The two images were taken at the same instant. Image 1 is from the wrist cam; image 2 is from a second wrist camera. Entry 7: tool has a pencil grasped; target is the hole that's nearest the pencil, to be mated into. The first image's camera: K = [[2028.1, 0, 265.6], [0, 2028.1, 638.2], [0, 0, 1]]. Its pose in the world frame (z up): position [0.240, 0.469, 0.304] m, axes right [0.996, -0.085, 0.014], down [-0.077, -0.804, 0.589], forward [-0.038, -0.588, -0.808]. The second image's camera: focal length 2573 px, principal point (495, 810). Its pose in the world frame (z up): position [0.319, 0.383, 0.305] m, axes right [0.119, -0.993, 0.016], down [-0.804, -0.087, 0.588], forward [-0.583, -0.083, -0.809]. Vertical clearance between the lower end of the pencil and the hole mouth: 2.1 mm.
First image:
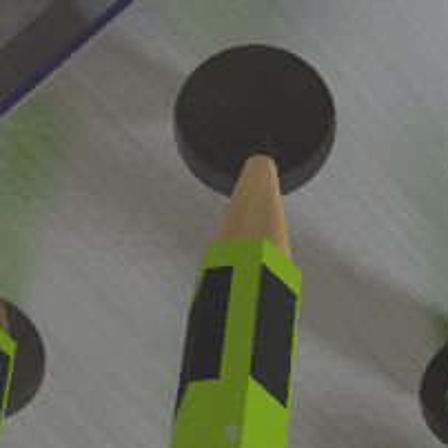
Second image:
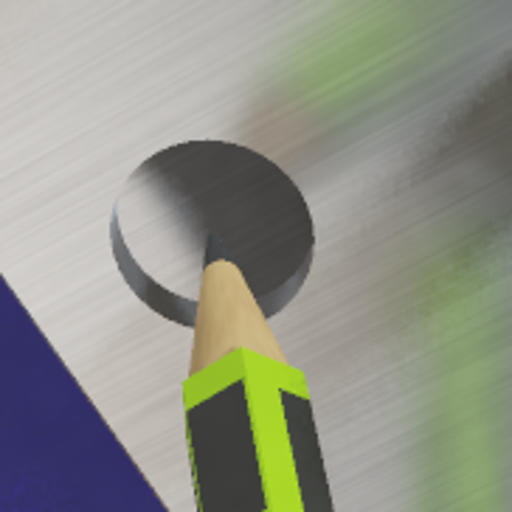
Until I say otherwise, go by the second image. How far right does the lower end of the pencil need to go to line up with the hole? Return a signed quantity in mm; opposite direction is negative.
-0.1

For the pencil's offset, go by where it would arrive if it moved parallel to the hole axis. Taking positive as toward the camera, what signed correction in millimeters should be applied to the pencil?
-0.9 mm

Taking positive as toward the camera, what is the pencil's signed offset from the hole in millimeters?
+0.9 mm

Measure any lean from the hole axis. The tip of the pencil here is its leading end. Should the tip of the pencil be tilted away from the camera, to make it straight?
Yes

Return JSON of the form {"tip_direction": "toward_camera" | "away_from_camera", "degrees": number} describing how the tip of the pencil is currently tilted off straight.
{"tip_direction": "toward_camera", "degrees": 4}

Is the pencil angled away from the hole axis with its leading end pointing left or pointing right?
left

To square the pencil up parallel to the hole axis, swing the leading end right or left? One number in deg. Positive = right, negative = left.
10
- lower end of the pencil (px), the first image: (264, 134)
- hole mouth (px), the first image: (254, 124)
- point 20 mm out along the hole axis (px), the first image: (256, 209)
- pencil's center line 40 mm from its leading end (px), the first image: (233, 396)
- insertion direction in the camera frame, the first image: [-0.01, -0.59, 0.81]
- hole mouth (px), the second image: (212, 237)
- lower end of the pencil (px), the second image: (213, 238)
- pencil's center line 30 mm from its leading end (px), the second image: (254, 457)
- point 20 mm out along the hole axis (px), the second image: (192, 350)
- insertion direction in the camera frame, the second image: [-0.02, -0.59, 0.81]
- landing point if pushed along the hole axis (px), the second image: (215, 227)
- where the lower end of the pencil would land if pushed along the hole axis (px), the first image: (264, 125)

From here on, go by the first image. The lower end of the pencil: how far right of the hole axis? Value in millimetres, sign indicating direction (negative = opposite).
0.9

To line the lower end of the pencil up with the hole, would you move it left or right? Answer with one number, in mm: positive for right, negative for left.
-0.9
